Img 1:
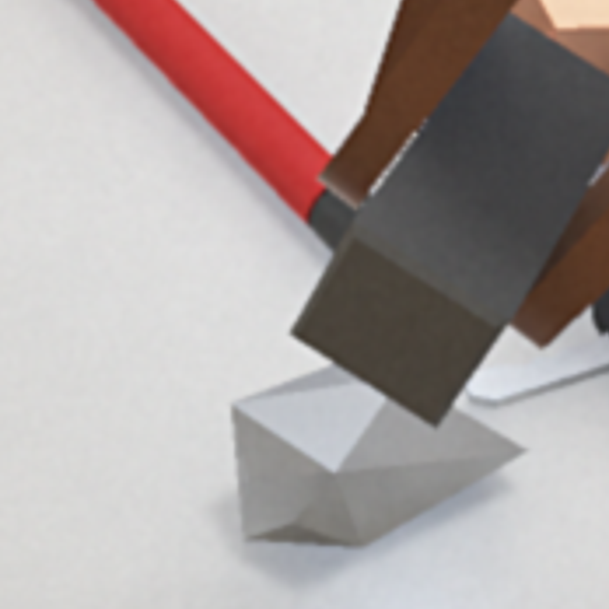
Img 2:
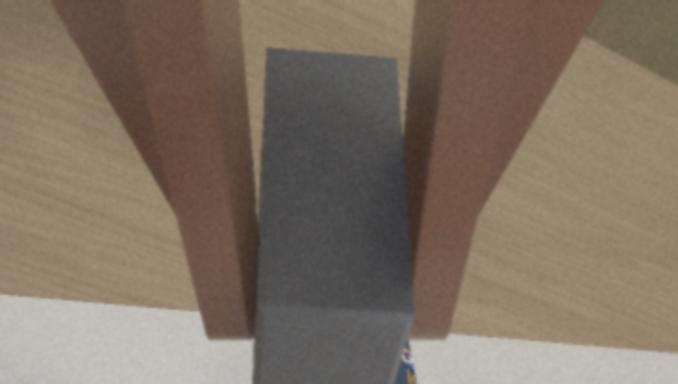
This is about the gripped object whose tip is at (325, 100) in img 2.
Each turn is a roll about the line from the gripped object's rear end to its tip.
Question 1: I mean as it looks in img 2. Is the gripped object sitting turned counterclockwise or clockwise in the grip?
Clockwise
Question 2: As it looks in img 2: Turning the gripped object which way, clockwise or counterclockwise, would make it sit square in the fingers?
Counterclockwise
